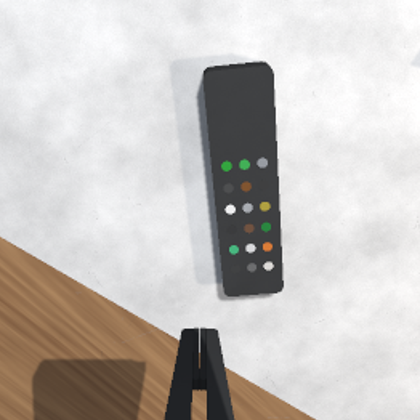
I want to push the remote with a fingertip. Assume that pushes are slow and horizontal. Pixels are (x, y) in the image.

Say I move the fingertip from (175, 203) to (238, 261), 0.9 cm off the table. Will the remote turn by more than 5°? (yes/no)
yes
